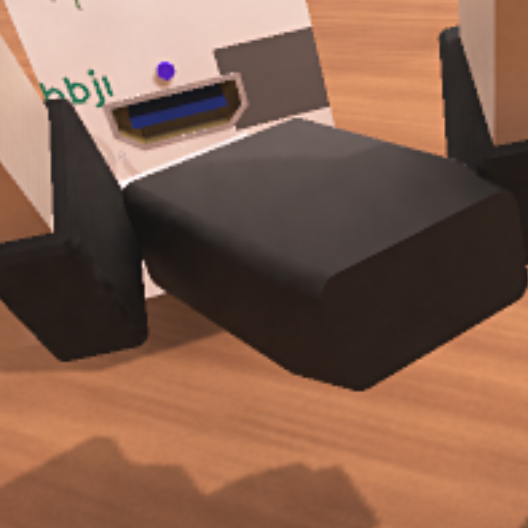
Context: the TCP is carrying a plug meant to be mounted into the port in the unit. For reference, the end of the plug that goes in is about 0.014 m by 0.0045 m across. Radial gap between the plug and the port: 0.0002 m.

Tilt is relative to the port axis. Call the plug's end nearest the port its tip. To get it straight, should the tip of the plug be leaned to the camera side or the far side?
Lean it 5° to the camera side.

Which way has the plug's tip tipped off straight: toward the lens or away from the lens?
Away from the lens, by 5°.

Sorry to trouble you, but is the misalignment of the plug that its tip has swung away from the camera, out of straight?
Yes

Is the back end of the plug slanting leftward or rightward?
It slants rightward.

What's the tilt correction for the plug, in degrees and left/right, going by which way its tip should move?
20° right

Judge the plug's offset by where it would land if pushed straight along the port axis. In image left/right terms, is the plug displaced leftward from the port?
Yes

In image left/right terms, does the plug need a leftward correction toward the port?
No

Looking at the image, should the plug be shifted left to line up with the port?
No

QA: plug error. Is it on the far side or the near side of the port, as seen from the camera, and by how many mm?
Near side, 3 mm

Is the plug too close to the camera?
Yes.

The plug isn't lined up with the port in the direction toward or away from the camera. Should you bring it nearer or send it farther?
Farther
